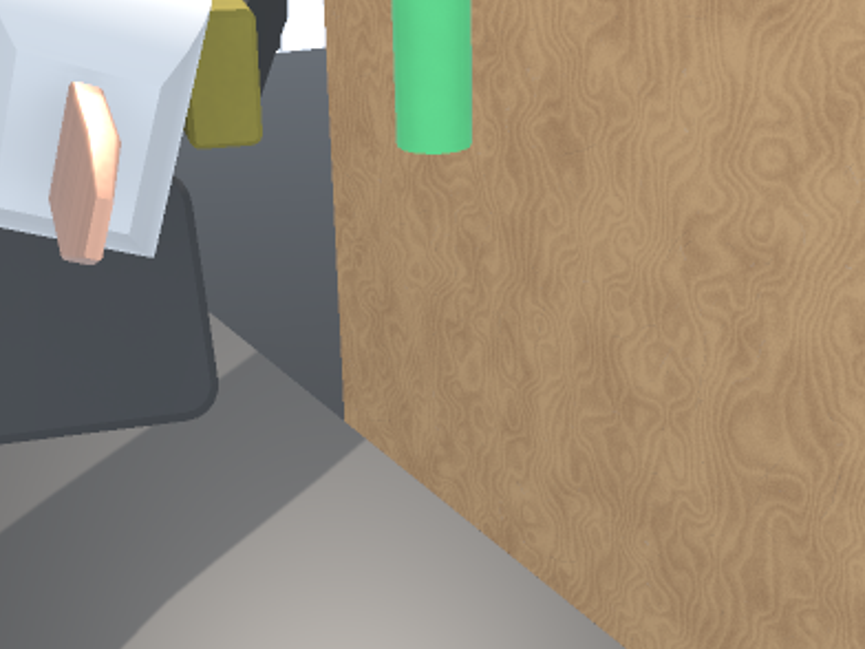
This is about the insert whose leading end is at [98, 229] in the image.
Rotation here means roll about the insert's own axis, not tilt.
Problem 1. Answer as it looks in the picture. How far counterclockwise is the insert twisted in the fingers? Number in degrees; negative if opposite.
-18
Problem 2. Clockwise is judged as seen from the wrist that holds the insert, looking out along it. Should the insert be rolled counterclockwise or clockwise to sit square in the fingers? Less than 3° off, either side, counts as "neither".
clockwise
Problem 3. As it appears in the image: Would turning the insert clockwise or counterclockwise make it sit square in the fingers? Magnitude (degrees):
18° counterclockwise
